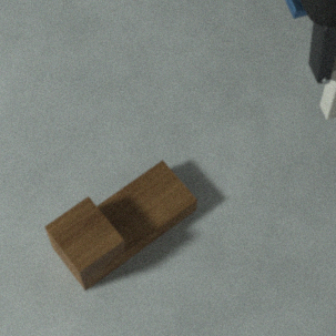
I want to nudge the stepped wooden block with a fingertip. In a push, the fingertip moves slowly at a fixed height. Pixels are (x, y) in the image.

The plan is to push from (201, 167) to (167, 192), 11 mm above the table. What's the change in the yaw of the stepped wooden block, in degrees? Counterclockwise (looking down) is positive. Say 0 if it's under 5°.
0
